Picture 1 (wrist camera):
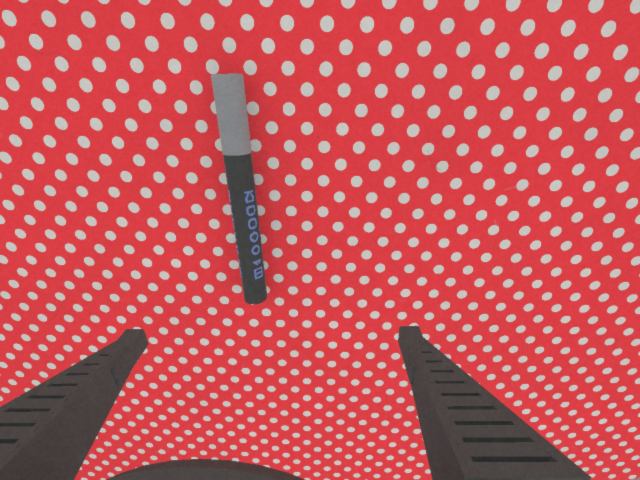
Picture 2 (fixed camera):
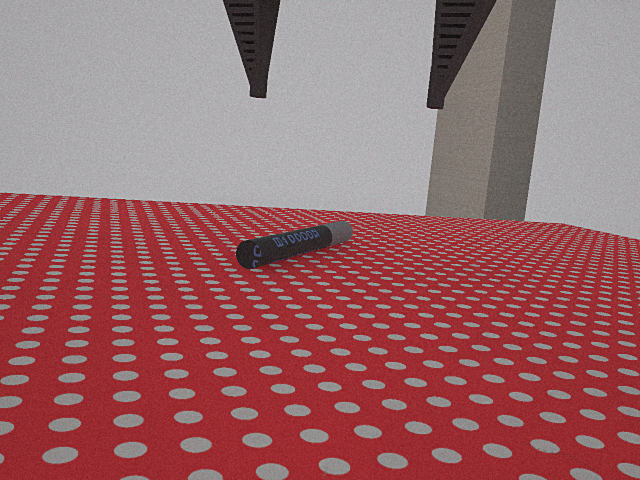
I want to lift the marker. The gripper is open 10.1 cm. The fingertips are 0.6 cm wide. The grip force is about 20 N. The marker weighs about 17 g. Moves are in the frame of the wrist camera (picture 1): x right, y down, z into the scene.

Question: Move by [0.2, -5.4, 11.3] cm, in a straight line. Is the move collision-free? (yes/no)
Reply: no

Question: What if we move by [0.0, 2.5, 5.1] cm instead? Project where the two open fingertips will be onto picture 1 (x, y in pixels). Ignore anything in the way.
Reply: [195, 353] and [376, 352]

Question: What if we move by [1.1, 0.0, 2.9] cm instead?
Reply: [200, 319] and [407, 316]

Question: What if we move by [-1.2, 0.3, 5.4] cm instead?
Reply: [176, 314] and [354, 312]

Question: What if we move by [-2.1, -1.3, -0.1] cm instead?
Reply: [93, 305] and [346, 301]

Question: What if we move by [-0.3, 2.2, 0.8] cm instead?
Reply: [150, 382] and [386, 381]

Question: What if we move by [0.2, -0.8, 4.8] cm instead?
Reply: [196, 295] and [380, 293]

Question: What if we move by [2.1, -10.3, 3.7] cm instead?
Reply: [226, 117] and [422, 111]

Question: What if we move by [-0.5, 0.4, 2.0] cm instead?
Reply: [159, 332] and [378, 329]
